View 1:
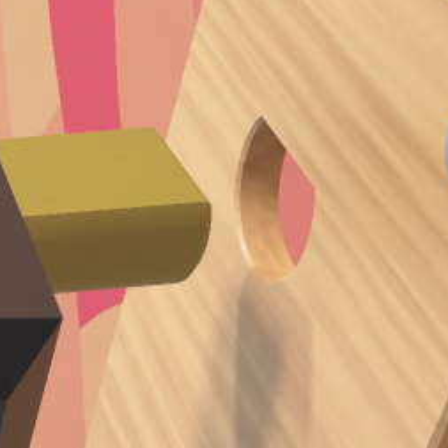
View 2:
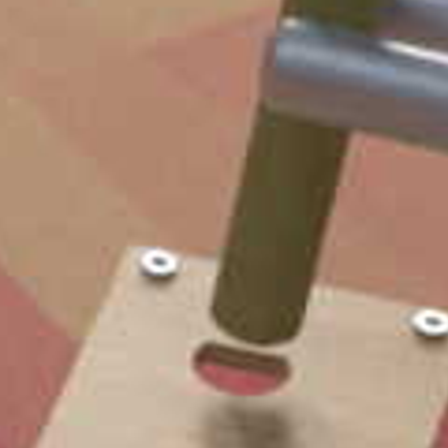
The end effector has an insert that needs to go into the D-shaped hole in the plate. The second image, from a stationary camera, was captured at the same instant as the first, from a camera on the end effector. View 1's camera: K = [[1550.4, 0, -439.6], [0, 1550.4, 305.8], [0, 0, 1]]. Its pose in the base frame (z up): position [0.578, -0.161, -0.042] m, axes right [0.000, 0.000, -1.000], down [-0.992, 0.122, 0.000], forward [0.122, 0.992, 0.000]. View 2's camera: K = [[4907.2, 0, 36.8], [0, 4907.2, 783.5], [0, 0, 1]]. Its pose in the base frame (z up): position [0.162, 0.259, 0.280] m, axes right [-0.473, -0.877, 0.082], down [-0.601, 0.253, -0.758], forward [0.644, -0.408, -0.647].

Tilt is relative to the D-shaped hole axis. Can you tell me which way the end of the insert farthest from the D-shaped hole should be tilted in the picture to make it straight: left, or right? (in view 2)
Left

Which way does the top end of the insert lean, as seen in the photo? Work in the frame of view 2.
Right

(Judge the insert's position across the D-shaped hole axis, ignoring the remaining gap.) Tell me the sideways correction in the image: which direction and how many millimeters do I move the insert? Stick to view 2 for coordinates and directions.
Left, 1 mm

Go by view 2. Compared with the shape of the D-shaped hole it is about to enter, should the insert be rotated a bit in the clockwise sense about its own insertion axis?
No

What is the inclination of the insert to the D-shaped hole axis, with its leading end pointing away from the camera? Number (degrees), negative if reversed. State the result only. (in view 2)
3

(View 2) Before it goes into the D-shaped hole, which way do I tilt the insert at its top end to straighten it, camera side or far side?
Far side

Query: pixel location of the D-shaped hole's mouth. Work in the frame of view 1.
(272, 195)

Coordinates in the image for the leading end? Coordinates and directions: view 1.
(176, 201)

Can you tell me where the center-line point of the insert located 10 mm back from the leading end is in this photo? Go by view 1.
(48, 211)

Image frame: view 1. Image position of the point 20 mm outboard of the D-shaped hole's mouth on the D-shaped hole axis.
(12, 195)

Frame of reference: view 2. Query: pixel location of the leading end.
(255, 319)

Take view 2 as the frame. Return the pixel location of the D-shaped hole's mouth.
(241, 365)

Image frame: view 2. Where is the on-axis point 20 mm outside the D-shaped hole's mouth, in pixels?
(258, 240)

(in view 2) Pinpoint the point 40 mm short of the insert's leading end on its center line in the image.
(315, 73)

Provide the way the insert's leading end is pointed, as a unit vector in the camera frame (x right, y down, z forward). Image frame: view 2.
[-0.16, 0.71, 0.68]

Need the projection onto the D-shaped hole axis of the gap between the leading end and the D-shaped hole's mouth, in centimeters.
0.8 cm

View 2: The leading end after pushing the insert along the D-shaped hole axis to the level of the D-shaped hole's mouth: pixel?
(248, 366)

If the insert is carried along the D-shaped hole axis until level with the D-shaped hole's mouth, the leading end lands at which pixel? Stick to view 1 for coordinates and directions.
(277, 201)

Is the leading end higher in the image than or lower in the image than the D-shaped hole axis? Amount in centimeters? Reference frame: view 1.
0.0 cm
